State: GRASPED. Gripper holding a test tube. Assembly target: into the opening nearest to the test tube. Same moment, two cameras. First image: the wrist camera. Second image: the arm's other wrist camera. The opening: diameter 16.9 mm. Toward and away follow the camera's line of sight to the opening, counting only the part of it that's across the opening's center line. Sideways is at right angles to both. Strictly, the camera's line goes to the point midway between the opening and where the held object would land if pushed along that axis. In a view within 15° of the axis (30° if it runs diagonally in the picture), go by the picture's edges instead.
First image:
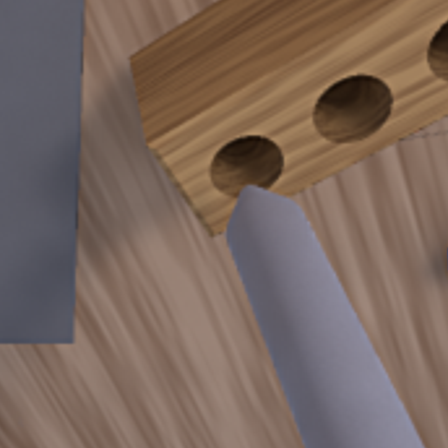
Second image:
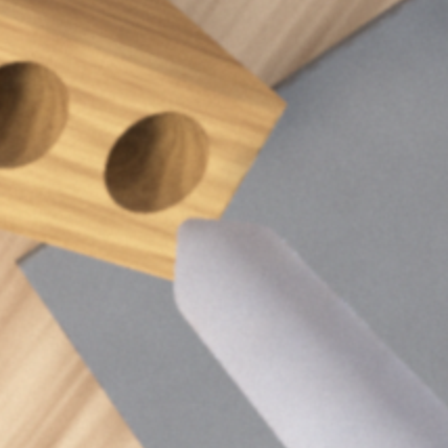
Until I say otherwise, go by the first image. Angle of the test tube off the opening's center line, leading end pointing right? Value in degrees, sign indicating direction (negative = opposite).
-3
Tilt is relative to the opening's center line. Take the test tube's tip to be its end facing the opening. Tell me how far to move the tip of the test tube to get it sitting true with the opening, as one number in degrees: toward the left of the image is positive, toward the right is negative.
-3°
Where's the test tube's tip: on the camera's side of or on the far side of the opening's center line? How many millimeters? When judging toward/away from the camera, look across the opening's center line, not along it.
3.0 mm to the camera's side
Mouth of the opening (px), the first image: (246, 167)
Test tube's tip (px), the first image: (249, 193)
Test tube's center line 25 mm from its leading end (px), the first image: (277, 256)
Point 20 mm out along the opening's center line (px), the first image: (262, 212)
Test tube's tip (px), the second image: (190, 230)
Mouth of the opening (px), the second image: (156, 163)
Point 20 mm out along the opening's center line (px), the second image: (211, 225)
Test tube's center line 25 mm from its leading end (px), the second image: (263, 313)
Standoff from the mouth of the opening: 15.3 mm
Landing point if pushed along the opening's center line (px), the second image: (150, 183)
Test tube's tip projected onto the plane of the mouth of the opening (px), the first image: (237, 159)
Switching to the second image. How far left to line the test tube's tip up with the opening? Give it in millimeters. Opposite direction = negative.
-2.6
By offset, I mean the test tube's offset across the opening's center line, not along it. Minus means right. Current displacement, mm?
2.6 mm
